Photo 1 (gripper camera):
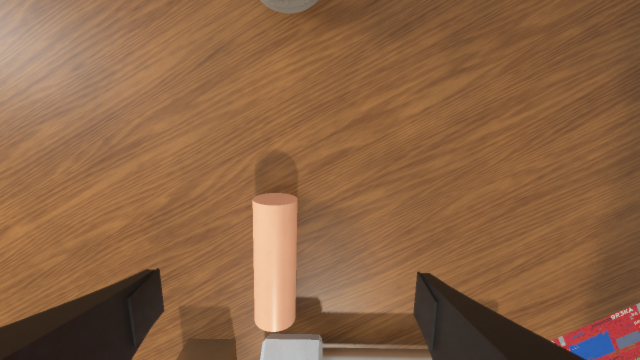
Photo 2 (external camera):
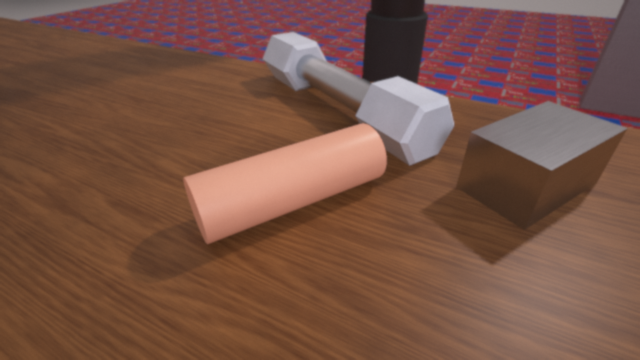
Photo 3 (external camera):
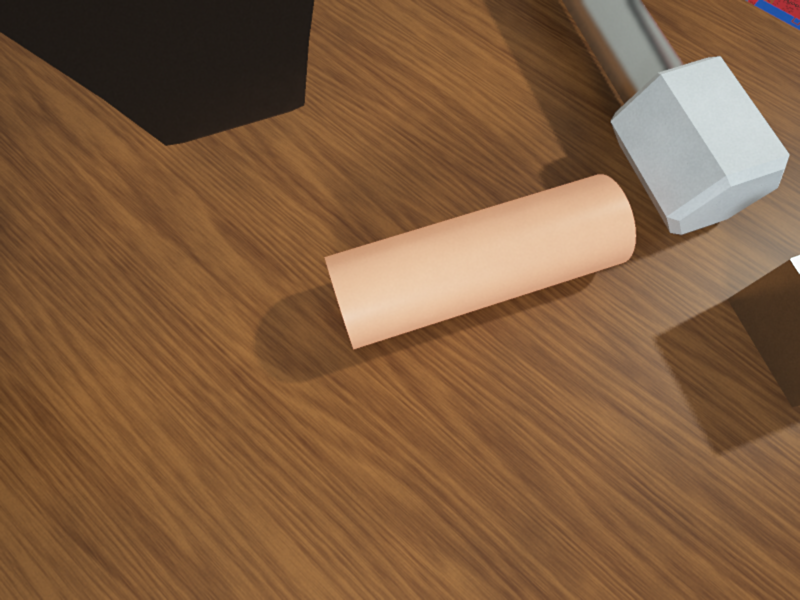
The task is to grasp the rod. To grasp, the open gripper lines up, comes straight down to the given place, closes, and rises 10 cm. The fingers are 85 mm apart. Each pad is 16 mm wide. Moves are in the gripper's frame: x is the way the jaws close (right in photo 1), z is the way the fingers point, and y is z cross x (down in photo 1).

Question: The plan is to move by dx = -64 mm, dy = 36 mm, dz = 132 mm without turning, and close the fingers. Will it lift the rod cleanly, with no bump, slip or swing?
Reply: No.

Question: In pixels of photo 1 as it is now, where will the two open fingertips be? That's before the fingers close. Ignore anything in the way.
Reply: (172, 232) and (279, 234)

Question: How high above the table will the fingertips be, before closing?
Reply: 9 mm

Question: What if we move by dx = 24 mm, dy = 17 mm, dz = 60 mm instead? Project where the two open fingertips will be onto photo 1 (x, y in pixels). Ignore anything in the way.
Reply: (267, 255) and (423, 258)

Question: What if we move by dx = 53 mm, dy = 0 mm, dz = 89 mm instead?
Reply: (320, 209) and (456, 210)
